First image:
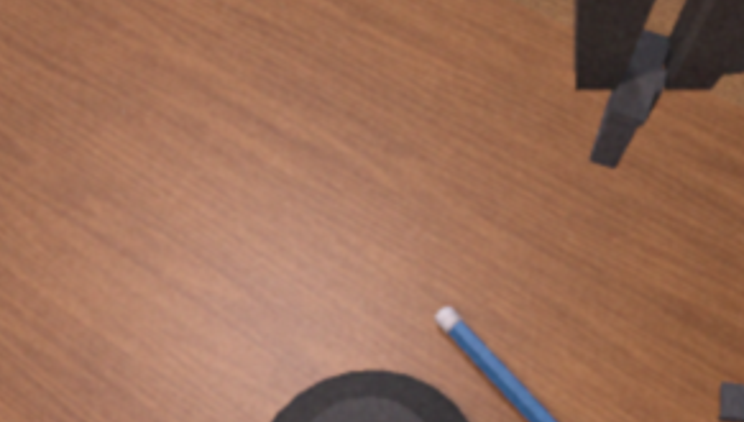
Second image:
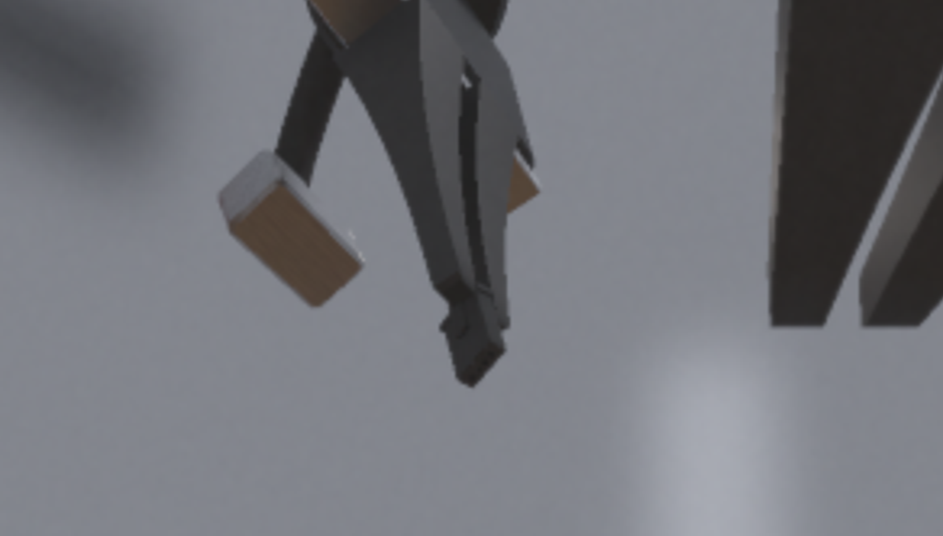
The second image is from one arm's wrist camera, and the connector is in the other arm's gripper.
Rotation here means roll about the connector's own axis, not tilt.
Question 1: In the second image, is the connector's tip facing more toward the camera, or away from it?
toward
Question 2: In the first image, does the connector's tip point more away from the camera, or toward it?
away
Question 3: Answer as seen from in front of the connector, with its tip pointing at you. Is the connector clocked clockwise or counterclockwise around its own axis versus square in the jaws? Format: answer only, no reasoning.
counterclockwise
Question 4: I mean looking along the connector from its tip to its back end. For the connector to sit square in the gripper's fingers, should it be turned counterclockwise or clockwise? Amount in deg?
18.4 deg clockwise
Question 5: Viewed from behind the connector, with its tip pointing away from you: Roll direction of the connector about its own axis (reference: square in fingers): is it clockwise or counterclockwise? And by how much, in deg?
18.4 deg clockwise
